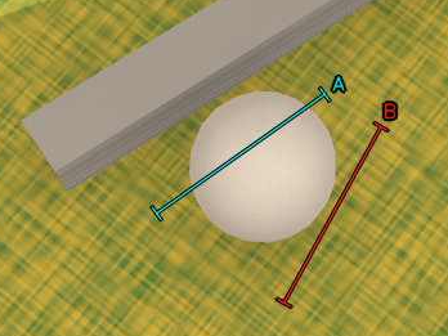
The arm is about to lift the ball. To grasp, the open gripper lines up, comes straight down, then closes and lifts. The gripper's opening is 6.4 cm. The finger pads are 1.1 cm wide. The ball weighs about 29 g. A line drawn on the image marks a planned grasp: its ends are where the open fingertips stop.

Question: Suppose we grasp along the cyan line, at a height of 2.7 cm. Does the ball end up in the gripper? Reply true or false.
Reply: true
